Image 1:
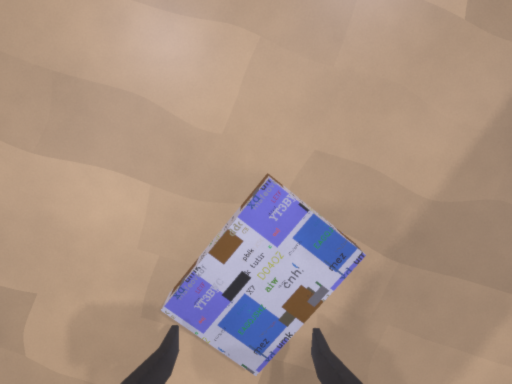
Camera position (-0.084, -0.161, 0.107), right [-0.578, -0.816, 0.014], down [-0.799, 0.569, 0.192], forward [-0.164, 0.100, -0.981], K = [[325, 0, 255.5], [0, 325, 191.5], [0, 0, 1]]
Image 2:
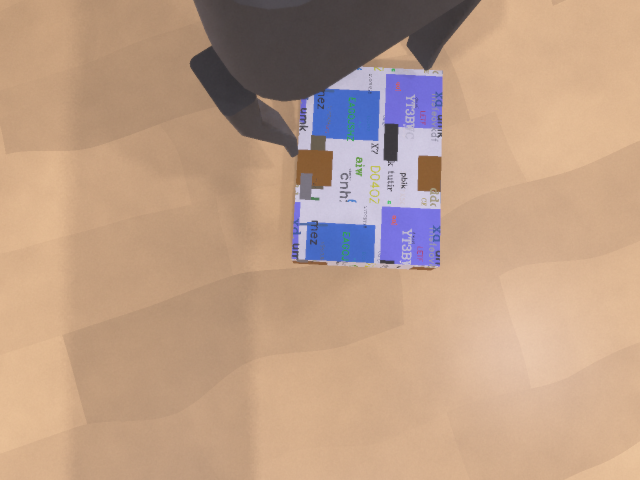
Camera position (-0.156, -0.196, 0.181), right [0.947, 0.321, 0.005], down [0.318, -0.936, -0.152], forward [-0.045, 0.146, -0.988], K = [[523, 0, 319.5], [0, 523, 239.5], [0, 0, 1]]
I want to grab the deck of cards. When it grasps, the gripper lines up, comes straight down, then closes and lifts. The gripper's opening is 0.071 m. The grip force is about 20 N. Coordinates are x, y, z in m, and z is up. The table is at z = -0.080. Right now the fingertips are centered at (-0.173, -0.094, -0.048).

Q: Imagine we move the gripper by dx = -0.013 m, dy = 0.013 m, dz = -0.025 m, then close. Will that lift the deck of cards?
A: No
